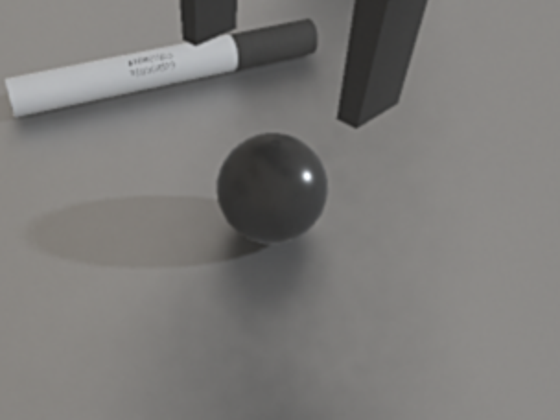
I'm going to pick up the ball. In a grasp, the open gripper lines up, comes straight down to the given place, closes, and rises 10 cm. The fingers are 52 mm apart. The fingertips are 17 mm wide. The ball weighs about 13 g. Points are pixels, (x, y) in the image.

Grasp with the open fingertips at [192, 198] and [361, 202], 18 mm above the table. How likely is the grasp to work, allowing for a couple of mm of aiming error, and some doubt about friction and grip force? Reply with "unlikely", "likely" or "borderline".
likely
